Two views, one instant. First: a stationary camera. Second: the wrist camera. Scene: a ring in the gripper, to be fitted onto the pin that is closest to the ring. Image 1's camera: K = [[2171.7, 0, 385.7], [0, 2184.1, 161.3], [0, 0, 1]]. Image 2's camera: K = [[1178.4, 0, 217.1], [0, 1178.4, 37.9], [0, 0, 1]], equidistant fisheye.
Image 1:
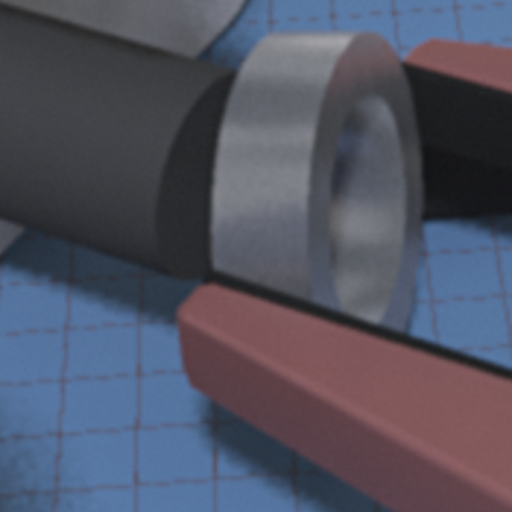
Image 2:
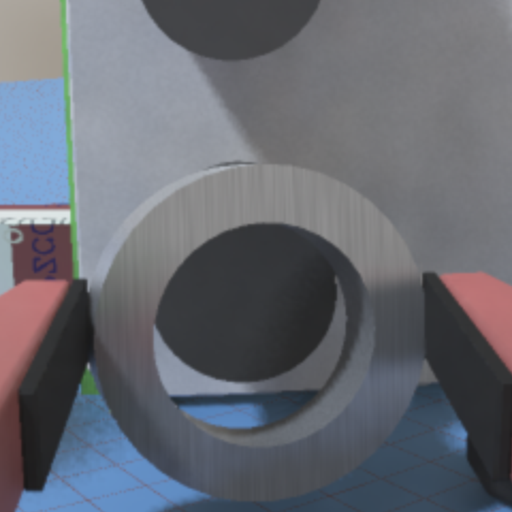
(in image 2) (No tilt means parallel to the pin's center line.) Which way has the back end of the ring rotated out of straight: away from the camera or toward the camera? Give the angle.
Toward the camera, 7.9°
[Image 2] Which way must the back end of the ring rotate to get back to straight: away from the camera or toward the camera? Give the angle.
Away from the camera, 7.9°
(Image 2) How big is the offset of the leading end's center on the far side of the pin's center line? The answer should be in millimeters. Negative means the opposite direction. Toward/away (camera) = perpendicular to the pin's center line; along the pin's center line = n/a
+1.7
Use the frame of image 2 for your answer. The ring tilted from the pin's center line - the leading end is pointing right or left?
left
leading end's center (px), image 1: (279, 208)
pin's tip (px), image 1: (214, 177)
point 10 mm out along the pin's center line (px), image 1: (289, 200)
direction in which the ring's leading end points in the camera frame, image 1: [-0.95, -0.02, 0.31]
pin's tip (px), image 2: (243, 294)
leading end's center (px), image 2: (244, 324)
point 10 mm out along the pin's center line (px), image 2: (244, 314)
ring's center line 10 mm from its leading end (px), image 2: (265, 335)
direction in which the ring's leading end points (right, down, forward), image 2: [-0.21, 0.11, 0.97]
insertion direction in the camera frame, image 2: [0.00, -0.04, 1.00]
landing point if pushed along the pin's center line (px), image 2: (243, 306)
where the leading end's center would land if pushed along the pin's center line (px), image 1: (215, 188)
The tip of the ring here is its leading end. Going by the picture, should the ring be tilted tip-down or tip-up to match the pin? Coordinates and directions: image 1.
tip-up
